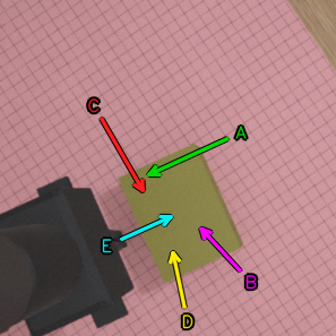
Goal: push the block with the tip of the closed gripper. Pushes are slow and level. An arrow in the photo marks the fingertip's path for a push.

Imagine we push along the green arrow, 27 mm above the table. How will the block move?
It slides, and turns counterclockwise by about 35° (seen from above).
